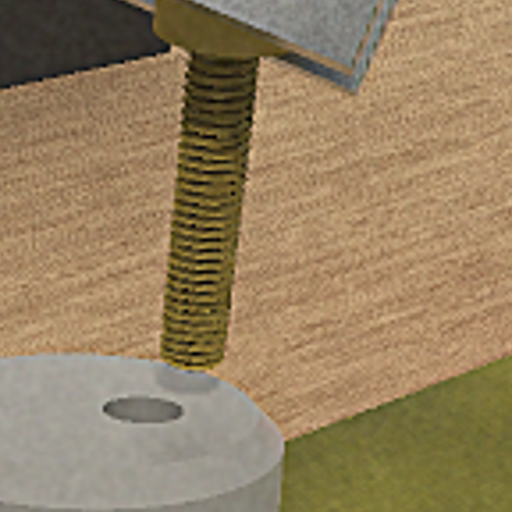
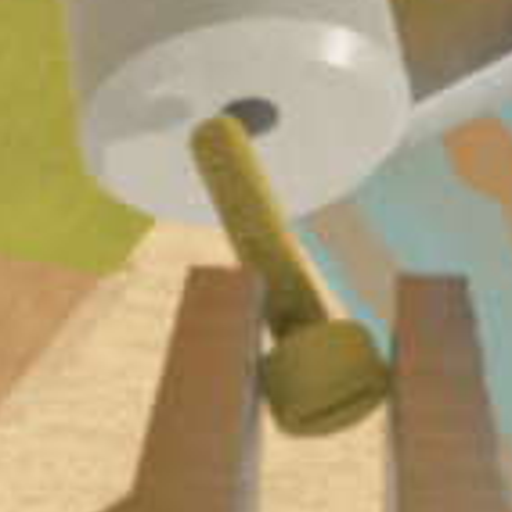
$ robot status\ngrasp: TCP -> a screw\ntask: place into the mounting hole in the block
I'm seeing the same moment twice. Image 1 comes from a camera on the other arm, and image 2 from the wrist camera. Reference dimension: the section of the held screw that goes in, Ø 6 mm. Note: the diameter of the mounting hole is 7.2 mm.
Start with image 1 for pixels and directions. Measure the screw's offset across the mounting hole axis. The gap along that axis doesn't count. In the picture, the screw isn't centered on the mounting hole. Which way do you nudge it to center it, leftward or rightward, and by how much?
Leftward, 4.0 mm

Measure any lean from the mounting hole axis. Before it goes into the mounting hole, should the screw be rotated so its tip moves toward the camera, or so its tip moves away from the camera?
It should be rotated so its tip moves toward the camera.

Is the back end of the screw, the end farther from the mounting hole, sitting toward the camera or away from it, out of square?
Toward the camera

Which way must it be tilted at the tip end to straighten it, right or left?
right

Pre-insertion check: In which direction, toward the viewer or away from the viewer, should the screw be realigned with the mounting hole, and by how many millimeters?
Toward the viewer, 3.3 mm

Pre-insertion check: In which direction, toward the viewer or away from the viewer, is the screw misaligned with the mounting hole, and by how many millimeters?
Away from the viewer, 3.3 mm
